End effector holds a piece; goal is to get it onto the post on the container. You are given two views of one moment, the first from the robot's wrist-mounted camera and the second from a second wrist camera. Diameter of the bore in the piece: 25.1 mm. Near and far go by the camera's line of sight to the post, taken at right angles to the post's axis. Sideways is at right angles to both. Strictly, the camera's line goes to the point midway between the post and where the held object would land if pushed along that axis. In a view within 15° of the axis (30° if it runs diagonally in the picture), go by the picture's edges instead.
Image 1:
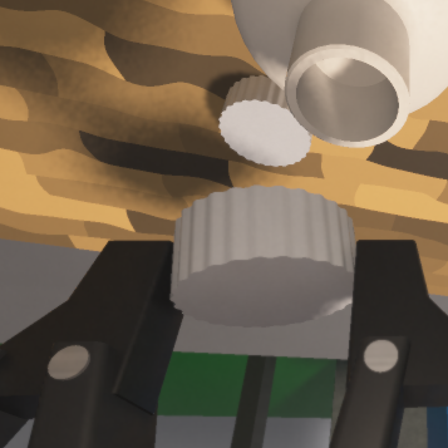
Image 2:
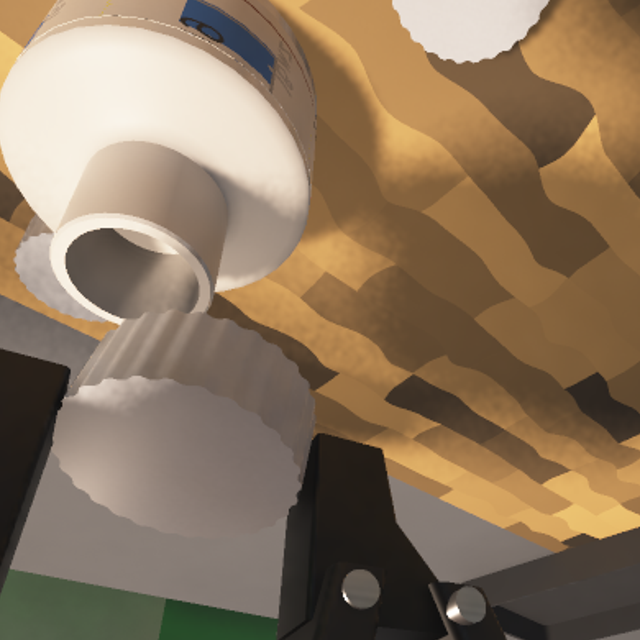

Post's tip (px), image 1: [348, 103]
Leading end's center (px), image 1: [270, 234]
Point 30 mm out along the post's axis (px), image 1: [335, 227]
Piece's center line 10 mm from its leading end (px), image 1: [272, 285]
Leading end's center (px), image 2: [207, 401]
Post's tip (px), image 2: [134, 279]
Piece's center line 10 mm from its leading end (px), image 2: [184, 456]
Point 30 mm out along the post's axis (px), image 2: [85, 436]
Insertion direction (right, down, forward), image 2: [-0.06, -0.82, 0.57]
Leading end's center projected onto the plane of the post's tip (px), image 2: [230, 274]
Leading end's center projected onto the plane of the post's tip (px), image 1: [290, 134]
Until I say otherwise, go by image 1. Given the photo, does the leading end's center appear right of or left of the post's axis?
Left
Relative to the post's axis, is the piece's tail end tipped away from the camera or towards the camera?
Away
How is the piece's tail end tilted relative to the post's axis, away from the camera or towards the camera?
Away
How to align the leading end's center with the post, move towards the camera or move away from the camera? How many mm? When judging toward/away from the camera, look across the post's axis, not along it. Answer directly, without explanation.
11 mm towards
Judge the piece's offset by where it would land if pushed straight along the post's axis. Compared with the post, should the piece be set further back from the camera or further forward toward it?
Further forward
